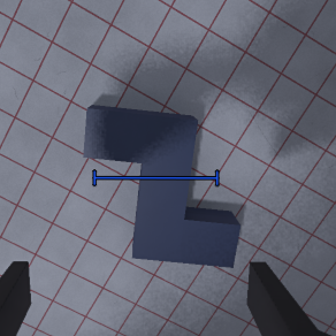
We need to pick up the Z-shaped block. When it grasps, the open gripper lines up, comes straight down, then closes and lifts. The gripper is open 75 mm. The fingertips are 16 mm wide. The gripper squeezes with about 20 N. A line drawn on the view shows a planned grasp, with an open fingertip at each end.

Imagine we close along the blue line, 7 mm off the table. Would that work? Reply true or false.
true
